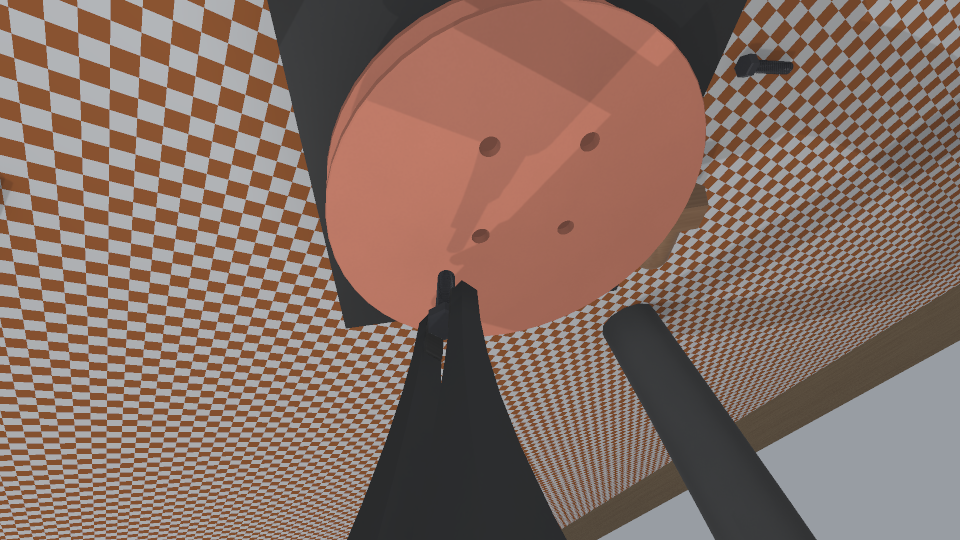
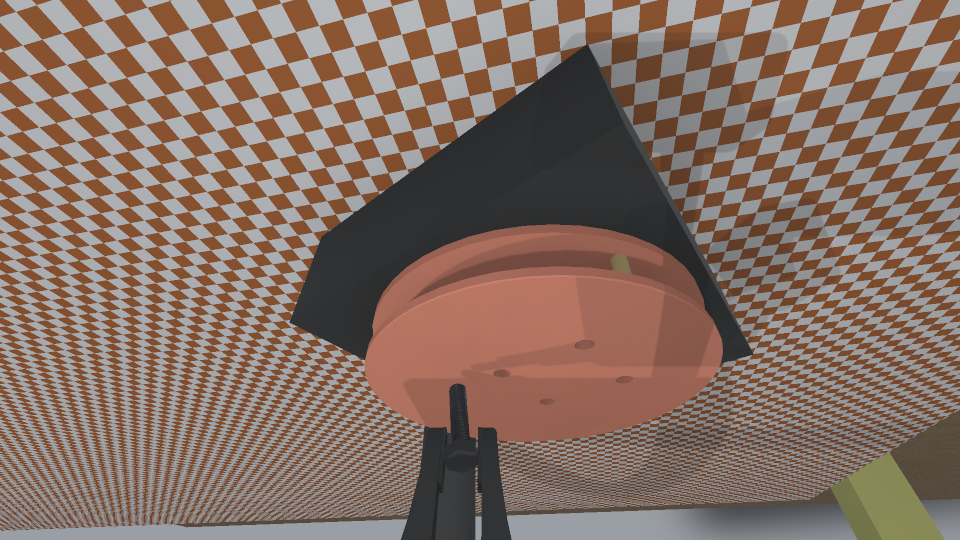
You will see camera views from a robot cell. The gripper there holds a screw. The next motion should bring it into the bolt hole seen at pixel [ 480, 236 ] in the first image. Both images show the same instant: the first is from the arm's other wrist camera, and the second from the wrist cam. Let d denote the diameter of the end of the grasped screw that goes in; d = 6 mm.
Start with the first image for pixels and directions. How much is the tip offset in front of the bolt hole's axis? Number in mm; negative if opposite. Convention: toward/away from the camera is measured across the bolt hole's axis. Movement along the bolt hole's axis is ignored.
-6
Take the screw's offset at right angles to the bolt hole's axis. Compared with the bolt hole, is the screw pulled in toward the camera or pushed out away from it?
Pushed out
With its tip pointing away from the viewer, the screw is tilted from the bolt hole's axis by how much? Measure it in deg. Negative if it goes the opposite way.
18
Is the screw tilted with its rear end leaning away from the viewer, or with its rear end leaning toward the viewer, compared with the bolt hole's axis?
Toward
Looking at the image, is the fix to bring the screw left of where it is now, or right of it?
The fix is to bring it right.
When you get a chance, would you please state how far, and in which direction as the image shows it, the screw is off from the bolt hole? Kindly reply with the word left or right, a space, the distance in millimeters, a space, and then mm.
left 16 mm
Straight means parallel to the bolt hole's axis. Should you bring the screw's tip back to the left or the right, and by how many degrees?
The left, 7°
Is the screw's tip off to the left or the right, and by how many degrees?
The right, 7°
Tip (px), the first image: (446, 277)
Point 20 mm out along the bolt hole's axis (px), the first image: (496, 276)
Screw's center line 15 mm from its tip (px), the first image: (445, 300)
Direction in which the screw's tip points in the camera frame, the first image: [-0.05, -0.46, 0.89]
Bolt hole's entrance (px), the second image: (502, 373)
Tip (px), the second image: (457, 389)
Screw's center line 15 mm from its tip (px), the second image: (459, 425)
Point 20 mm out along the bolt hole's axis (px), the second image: (504, 428)
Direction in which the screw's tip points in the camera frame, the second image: [-0.08, -0.49, 0.87]
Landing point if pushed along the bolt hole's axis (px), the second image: (458, 367)
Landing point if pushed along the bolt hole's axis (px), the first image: (441, 260)
